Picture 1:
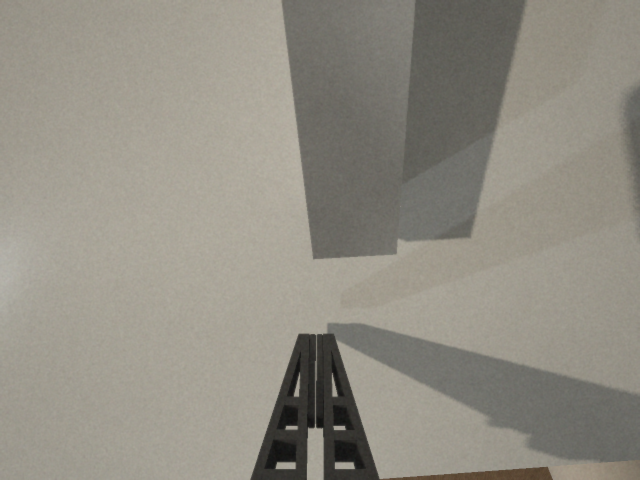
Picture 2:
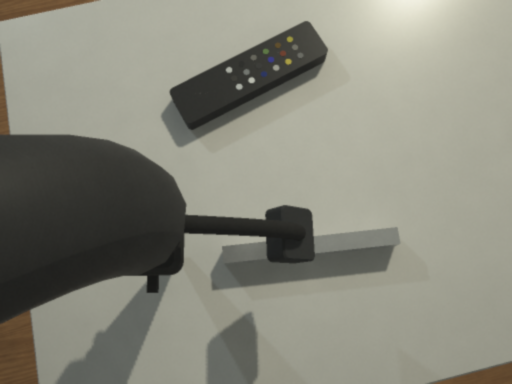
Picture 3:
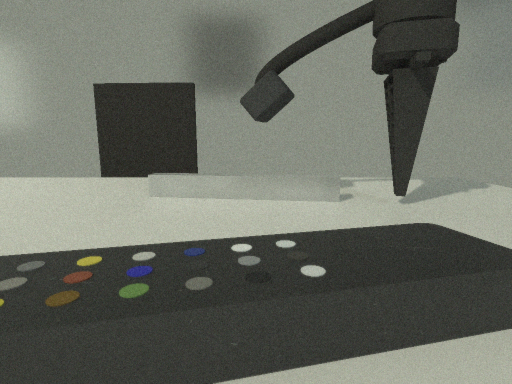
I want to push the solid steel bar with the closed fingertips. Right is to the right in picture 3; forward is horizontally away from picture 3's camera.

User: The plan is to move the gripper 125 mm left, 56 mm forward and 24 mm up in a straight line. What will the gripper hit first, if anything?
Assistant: The solid steel bar
